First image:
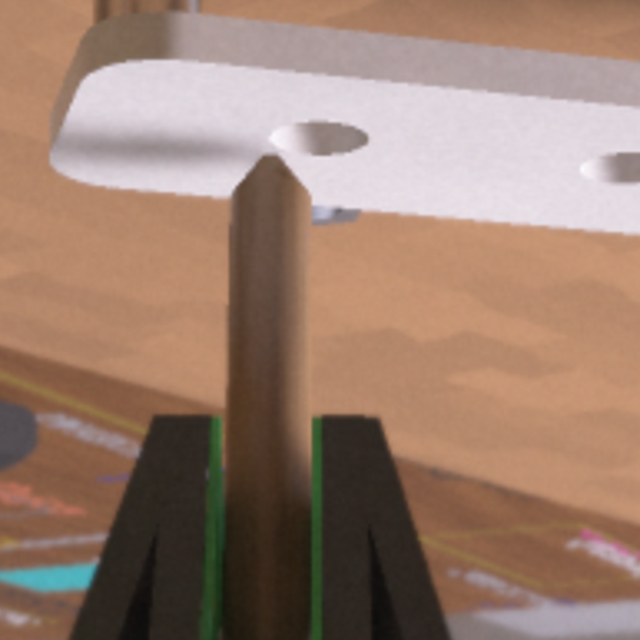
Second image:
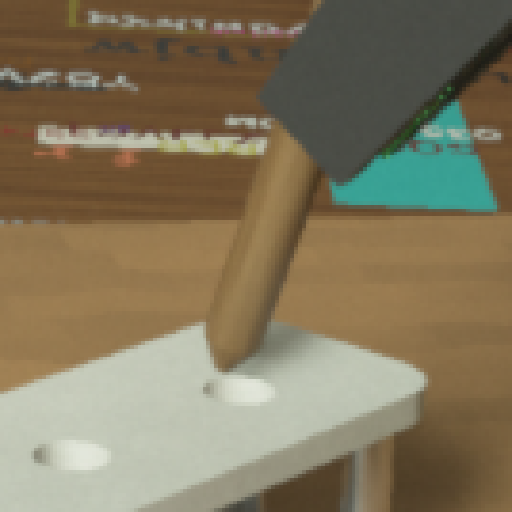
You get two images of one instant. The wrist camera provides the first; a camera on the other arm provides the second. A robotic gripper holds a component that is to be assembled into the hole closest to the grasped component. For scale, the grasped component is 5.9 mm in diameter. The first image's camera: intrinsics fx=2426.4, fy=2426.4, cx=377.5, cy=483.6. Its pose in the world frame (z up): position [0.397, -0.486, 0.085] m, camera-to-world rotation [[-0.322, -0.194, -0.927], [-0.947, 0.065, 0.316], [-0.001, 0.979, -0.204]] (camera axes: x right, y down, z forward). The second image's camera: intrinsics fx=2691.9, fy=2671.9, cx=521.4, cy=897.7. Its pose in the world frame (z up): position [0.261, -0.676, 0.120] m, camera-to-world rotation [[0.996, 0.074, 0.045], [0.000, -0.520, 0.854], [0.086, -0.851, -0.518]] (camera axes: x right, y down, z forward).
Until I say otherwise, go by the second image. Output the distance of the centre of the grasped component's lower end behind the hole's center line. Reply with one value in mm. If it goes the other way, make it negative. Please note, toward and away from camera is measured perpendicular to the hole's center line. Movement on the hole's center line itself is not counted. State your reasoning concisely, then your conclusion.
The second image: tip at (221, 368), hole at (239, 390)
The first image: tip at (271, 160), hole at (319, 138)
Let g be the gap along the axis, d the offset away from the second image's camera, and s the offset to the right in the second image
s ≈ -1.8 mm
In the second image it looks 2.1 mm out along the axis: 0.93 g + 0.36 d = 2.1
In the first image it looks -3.5 mm across the axis (right is positive): -0.91 d - 0.42 s = -3.5
Solving: g = 0.4 mm, d = 4.7 mm
=> 4.7

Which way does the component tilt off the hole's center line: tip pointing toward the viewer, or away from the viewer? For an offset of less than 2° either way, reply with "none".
away

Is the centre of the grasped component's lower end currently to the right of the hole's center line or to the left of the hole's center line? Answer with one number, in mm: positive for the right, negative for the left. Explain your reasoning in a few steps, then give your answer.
Tip at (221, 368), hole at (239, 390)
Gap along the axis ≈ 0.4 mm
Pushed straight in, it lands at (221, 372)
Its miss has a component of 18.4 px to the left
Scale that way ≈ 10.36 px/mm
Offset = 18.4 / 10.36 = 1.8 mm
=> -1.8

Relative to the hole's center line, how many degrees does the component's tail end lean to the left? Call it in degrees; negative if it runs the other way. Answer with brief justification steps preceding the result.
Tip at (221, 368)
20 mm back along its center line: (284, 188)
If it were straight, that would be at (227, 167)
The difference has a component of 57.3 px to the right
At about 10.73 px/mm, that's 57.3 / 10.73 = 5.3 mm
Its tail end leans asin(5.3 / 20) = 15° that way, so its tip points to the left
=> -15
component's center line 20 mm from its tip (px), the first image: (268, 394)
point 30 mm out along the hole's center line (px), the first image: (317, 550)
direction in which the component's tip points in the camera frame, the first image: [-0.01, -0.87, 0.49]
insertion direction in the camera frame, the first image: [0.00, -0.98, 0.20]
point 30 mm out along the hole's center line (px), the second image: (250, 79)
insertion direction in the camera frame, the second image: [-0.09, 0.85, 0.52]
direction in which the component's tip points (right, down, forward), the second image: [-0.36, 0.74, 0.58]
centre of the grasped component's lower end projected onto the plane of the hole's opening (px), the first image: (271, 155)

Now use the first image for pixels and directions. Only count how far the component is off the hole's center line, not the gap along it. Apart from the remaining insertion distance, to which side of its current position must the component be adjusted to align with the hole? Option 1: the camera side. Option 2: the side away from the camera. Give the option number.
1
